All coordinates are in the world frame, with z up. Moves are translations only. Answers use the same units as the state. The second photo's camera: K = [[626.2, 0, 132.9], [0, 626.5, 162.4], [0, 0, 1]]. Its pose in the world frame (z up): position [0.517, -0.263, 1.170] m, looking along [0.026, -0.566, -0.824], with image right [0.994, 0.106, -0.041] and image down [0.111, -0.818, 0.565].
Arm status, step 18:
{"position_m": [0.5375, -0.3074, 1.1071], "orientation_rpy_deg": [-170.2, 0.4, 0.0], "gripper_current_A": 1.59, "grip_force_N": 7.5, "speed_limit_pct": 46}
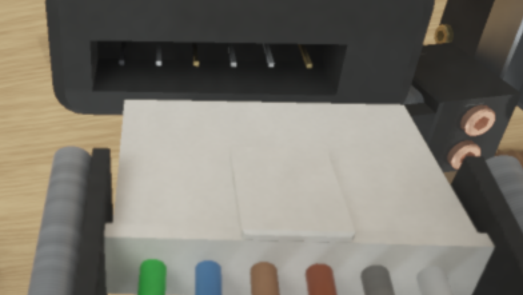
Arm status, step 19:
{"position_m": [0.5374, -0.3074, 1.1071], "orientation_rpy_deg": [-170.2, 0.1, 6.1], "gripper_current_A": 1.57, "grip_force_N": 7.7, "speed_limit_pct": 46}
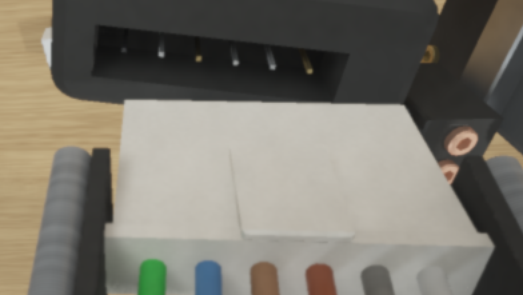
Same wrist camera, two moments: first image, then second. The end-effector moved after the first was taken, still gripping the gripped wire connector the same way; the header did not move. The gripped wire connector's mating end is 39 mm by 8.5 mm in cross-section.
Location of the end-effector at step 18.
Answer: [0.5375, -0.3074, 1.1071]
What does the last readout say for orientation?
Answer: [-170.2, 0.1, 6.1]
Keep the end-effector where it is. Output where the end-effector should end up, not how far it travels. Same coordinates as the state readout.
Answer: [0.5374, -0.3074, 1.1071]
